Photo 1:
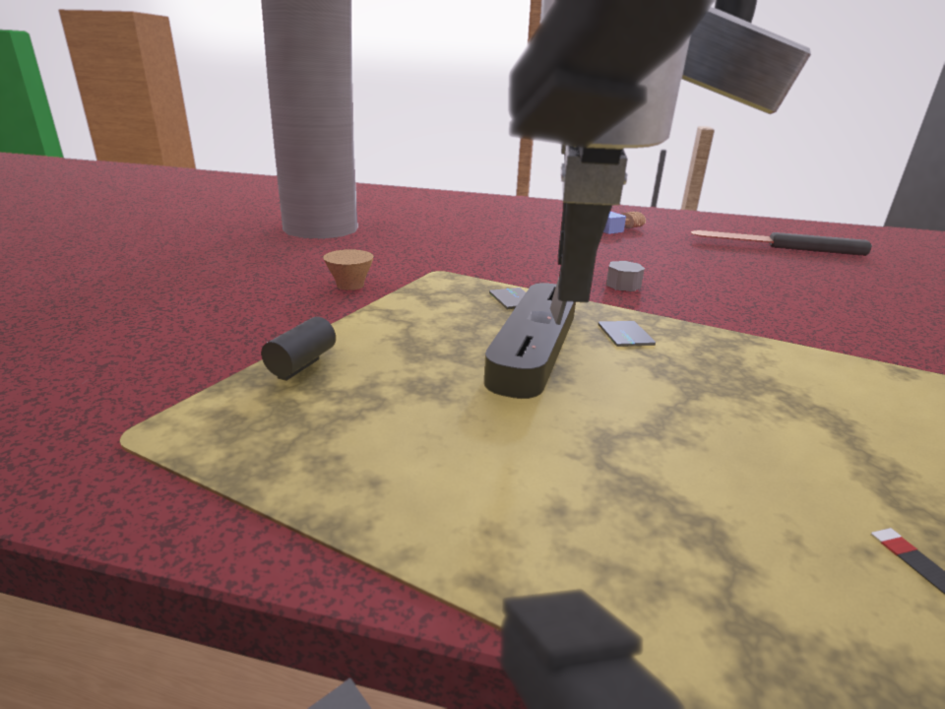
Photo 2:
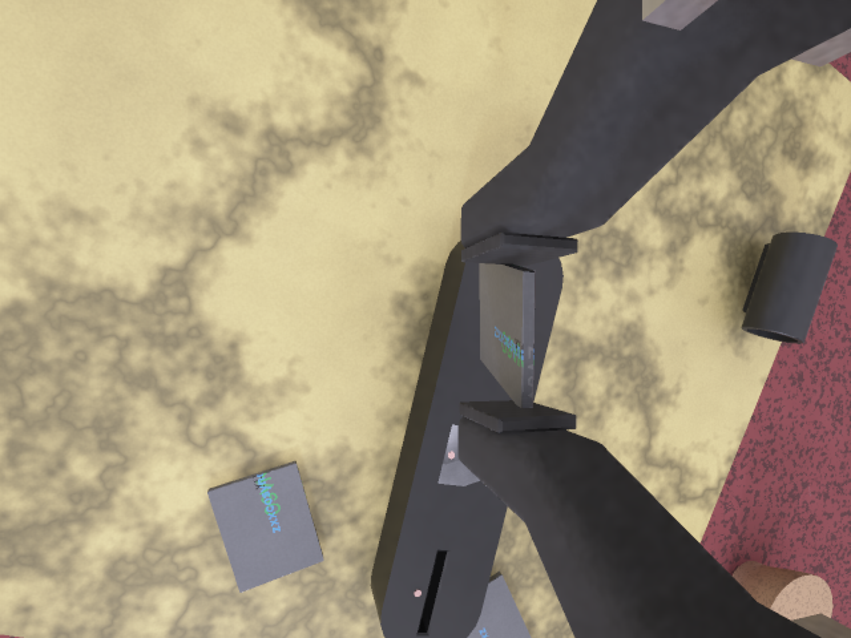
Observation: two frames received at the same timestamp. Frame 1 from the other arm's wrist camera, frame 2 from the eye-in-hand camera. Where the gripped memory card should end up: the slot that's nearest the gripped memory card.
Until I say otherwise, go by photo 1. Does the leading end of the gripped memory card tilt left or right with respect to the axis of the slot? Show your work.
Leading end at [554, 316]
10 mm back along its center line: [560, 297]
If it were straight, that would be at [556, 297]
The difference has a component of 3.3 px right
At about 2.11 px/mm, that's 3.3 / 2.11 = 1.6 mm
Its tail end leans asin(1.6 / 10) = 9° that way, so its leading end points left
Answer: Left
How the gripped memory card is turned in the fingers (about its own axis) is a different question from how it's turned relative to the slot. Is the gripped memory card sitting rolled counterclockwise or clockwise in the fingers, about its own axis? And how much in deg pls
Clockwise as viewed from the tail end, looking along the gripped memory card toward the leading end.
Counterclockwise, 4°
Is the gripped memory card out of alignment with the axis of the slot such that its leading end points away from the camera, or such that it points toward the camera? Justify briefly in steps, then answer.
Leading end at [554, 316]
10 mm back along its center line: [560, 297]
If it were straight, that would be at [556, 297]
The difference has a component of 0.8 px away from the camera
At about 0.74 px/mm, that's 0.8 / 0.74 = 1.1 mm
Its tail end leans asin(1.1 / 10) = 6° that way, so its leading end points toward the camera
Answer: Toward
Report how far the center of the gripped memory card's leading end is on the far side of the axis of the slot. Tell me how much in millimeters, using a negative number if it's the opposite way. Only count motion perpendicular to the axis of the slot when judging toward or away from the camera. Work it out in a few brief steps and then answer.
Photo 1: leading end at [554, 316], slot at [524, 345]
Photo 2: leading end at [483, 309], slot at [500, 317]
Let g be the gap along the axis, d the offset away from photo 1's camera, and s the offset to the right in photo 1
s ≈ 13.4 mm
In photo 1 it looks 15.2 mm out along the axis: 0.9 g + 0.43 d - 0.01 s = 15.2
In photo 2 it looks -1.0 mm across the axis (down is positive): 0.99 d + 0.15 s = -1.0
Solving: g = 18.5 mm, d = -3.0 mm
Answer: -3.0
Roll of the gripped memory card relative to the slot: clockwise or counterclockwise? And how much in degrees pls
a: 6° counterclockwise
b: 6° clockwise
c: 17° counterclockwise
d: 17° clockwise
c
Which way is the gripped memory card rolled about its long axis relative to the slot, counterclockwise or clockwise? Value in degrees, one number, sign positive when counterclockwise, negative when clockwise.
17
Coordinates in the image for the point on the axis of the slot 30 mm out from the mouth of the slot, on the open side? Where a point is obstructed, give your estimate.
[529, 290]
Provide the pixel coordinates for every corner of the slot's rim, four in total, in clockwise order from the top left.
[527, 335], [532, 336], [521, 356], [516, 355]
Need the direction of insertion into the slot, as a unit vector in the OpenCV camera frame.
[-0.04, 0.89, 0.45]
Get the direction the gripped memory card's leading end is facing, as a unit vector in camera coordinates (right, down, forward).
[-0.21, 0.91, 0.37]
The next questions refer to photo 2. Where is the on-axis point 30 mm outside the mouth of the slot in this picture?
[559, 330]
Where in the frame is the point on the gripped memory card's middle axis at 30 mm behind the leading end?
[524, 340]
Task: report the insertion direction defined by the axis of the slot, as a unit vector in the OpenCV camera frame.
[-0.29, -0.11, 0.95]
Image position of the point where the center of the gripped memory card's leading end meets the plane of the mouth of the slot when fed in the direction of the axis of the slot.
[456, 303]
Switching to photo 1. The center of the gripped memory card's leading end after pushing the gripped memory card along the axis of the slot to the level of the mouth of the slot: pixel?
[550, 351]
